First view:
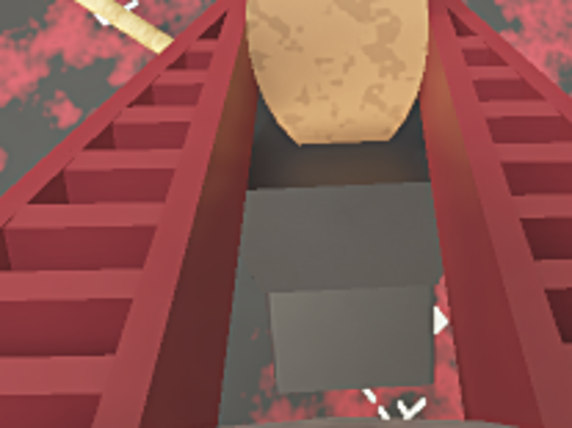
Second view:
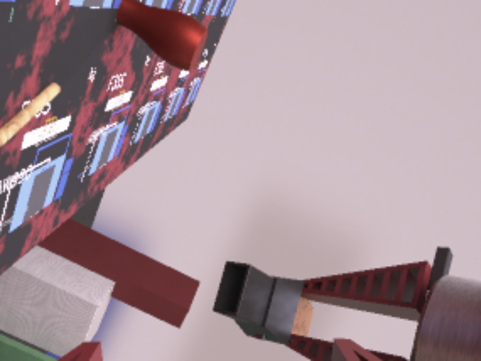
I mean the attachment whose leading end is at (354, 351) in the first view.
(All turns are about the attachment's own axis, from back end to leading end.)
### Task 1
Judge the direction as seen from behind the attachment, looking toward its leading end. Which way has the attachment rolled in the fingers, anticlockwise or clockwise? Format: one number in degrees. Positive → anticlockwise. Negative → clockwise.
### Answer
0
